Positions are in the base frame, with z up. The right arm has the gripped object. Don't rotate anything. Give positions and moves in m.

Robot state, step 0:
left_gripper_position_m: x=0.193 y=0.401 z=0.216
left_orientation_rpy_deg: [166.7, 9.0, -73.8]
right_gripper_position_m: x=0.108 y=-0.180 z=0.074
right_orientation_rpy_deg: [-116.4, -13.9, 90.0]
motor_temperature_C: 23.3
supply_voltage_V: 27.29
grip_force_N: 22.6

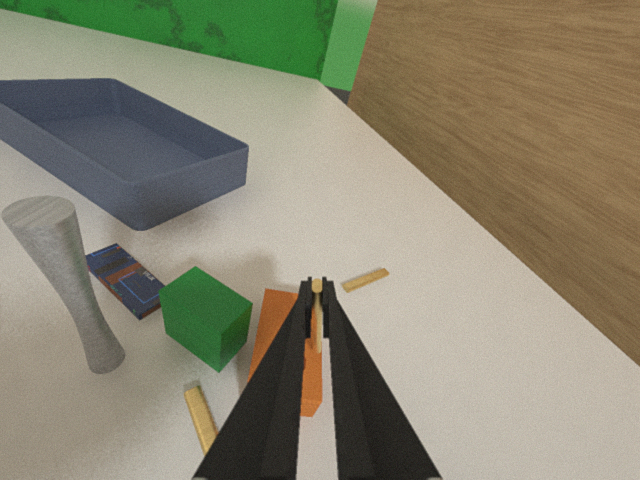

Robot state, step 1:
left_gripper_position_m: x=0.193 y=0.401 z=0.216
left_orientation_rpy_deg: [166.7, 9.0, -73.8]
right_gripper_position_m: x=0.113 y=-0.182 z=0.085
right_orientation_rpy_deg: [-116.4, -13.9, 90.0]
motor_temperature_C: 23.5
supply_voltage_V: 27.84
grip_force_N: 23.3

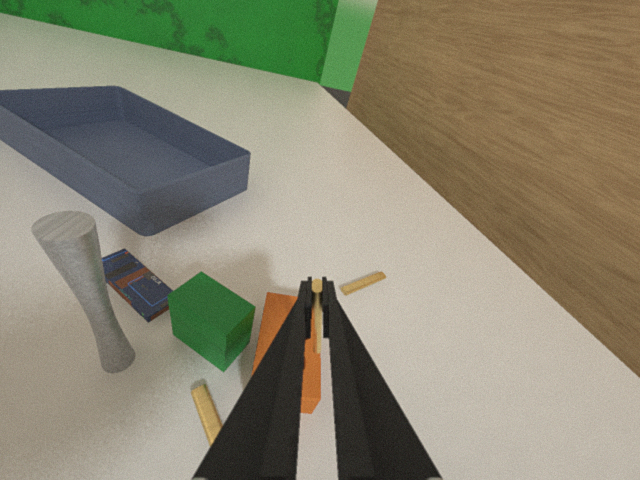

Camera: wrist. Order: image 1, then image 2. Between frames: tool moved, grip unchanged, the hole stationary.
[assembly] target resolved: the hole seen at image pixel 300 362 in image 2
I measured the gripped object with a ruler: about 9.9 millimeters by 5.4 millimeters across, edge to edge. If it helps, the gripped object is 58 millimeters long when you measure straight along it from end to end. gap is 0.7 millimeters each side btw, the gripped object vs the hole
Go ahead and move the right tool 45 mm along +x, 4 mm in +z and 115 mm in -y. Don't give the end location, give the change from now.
x=0.045 y=-0.115 z=0.004
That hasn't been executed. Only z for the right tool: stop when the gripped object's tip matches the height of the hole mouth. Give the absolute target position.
x=0.113 y=-0.182 z=0.071
